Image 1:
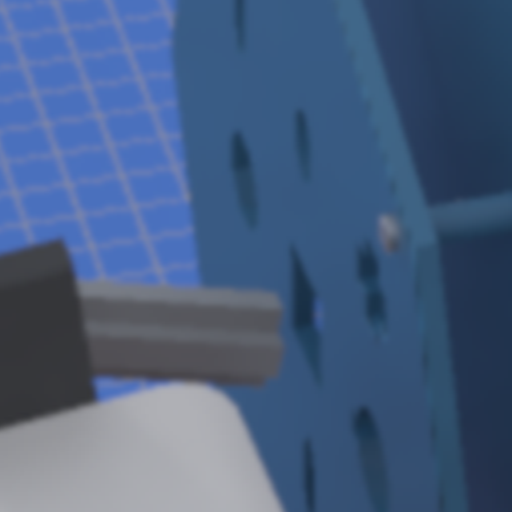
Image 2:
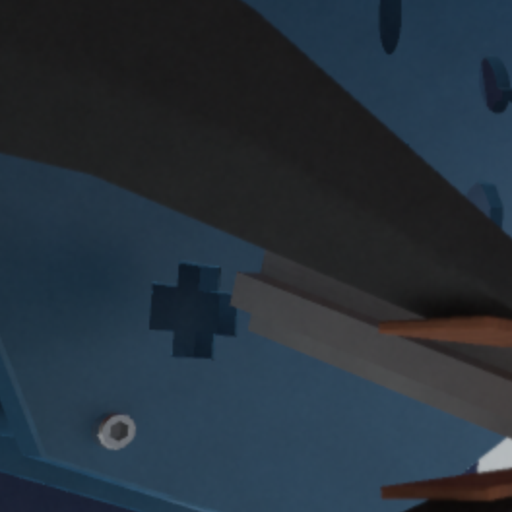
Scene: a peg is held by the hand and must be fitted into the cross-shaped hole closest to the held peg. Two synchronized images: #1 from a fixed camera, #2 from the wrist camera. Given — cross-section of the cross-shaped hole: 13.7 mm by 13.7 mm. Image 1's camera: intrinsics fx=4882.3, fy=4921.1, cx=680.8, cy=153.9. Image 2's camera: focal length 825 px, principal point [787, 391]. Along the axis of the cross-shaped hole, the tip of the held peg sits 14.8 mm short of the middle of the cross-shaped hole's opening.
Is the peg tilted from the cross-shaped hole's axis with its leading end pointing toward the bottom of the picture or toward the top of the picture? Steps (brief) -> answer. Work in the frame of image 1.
Leading end at [269, 340]
20 mm back along its center line: [126, 331]
If it were straight, that would be at [123, 366]
The difference has a component of 34.3 px toward the top of the picture
At about 7.6 px/mm, that's 34.3 / 7.6 = 4.5 mm
Its tail end leans asin(4.5 / 20) = 13° that way, so its leading end points toward the bottom of the picture
=> Down
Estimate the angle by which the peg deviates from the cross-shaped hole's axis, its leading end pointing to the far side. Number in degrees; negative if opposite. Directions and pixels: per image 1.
9
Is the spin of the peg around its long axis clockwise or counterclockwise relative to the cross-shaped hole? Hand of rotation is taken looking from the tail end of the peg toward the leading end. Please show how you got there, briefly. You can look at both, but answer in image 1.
Across its leading end, its midline runs from [259, 379] to [279, 300]
Matched to the cross-shaped hole, that would run from [258, 376] to [280, 303]
So it's rolled about 6° counterclockwise
=> Counterclockwise
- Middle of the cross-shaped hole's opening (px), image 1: [371, 289]
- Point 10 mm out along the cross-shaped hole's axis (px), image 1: [299, 302]
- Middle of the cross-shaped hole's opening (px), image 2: [197, 310]
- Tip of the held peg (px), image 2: [270, 289]
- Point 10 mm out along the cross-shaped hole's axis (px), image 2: [253, 314]
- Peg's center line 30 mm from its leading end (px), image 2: [450, 361]
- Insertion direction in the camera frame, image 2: [-0.97, -0.08, 0.22]
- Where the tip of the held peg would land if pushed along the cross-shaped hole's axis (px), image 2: [185, 284]
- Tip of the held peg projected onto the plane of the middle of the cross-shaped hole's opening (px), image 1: [376, 320]
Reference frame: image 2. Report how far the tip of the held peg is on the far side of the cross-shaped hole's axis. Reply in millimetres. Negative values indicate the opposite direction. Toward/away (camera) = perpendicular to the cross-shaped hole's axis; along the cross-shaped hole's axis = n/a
-1.9
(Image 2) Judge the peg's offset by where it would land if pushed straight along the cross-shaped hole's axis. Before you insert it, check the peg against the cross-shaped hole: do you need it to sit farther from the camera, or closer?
Farther
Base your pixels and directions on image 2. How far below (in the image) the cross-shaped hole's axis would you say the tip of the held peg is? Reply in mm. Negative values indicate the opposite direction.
-3.8
